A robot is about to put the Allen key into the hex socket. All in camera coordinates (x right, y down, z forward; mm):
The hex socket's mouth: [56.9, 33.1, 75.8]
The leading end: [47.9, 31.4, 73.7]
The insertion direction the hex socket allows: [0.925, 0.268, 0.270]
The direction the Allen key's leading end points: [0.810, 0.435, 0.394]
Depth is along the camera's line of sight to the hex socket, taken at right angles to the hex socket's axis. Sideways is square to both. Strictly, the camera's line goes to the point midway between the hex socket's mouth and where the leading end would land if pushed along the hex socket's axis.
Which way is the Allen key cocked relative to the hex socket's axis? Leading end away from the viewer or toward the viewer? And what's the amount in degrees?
Away, 11°
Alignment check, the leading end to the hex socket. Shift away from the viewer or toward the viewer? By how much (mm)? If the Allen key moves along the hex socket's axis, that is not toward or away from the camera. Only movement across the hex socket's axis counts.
Toward, 1 mm
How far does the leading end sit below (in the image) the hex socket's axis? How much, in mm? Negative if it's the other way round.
+1
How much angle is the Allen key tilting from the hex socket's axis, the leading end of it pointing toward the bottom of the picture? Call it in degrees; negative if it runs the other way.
+8
